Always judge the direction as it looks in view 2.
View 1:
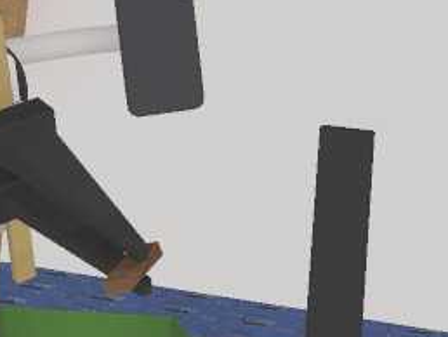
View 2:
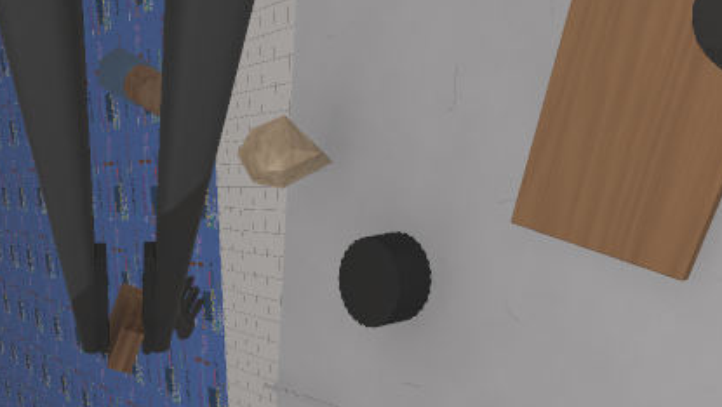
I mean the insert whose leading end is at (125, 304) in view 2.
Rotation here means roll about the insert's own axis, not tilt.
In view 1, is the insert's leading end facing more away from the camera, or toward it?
toward

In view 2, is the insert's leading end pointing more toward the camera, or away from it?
away

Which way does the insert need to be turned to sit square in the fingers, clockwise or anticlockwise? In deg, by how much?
anticlockwise, 19.0°
